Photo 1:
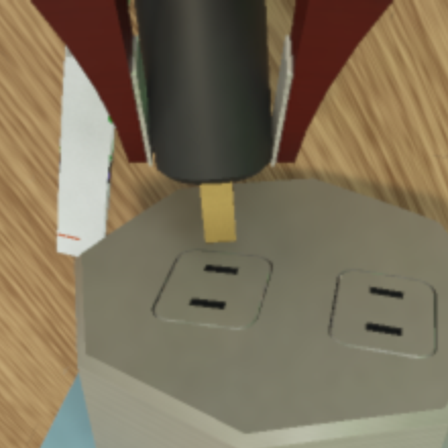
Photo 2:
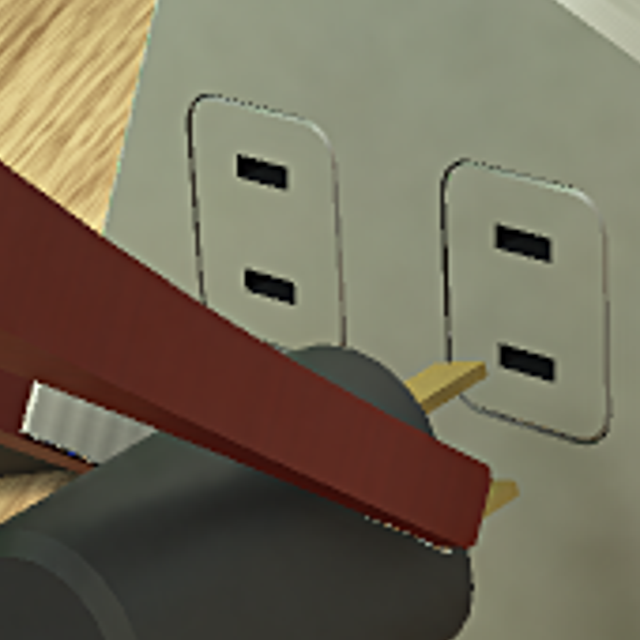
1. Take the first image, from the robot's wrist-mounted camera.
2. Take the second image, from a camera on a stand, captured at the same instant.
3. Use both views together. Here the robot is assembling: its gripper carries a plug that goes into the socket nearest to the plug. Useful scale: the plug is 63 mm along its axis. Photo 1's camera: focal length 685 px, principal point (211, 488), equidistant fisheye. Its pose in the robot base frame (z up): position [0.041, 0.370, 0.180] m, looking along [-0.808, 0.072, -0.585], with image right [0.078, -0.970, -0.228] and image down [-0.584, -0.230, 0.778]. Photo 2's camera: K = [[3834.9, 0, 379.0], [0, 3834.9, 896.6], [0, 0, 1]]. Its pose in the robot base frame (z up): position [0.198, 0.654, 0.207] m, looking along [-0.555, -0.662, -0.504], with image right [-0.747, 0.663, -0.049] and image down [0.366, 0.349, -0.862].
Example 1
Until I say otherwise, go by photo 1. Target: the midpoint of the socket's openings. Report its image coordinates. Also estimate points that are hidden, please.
(214, 286)

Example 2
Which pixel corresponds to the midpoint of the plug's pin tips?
(220, 227)

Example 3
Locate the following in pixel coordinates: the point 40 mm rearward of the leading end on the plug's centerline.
(205, 47)

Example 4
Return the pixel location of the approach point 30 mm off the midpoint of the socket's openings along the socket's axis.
(211, 158)

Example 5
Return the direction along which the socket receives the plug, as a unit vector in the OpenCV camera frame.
[0.02, 0.60, 0.80]

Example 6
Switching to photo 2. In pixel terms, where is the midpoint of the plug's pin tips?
(480, 427)

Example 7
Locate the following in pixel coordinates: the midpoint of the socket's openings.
(525, 303)

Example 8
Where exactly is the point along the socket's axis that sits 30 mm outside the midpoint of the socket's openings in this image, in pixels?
(319, 399)

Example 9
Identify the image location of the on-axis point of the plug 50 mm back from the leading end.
(151, 639)

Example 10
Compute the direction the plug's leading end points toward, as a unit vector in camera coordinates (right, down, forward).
[0.62, -0.47, 0.63]

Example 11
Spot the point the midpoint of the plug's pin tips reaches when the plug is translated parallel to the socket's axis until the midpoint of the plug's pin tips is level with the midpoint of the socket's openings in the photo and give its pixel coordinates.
(534, 400)

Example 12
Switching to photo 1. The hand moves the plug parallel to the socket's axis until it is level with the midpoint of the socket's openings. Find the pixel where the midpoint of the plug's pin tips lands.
(221, 259)

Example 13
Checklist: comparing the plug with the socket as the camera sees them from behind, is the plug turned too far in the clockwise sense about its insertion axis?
No

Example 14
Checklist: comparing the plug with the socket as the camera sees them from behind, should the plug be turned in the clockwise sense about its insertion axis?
Yes

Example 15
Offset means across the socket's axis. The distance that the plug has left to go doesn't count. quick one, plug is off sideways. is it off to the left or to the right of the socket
to the right

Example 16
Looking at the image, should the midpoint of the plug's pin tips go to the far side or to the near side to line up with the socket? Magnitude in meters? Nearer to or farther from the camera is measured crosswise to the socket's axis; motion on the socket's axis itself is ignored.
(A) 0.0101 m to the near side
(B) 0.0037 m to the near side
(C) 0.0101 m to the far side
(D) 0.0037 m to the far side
A

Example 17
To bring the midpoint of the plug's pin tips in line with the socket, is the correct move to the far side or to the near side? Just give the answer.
near side

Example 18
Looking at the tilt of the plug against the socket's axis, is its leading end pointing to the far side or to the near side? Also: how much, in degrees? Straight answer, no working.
near side, 4°

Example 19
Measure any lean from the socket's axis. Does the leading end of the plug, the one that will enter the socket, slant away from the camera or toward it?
toward

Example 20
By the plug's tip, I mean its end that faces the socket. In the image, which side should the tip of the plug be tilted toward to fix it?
Left

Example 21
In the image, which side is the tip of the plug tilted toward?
Right

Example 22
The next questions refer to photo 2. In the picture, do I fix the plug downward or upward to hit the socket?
Fix it upward in the picture.

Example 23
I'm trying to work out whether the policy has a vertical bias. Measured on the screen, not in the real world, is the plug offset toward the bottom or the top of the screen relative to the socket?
Bottom
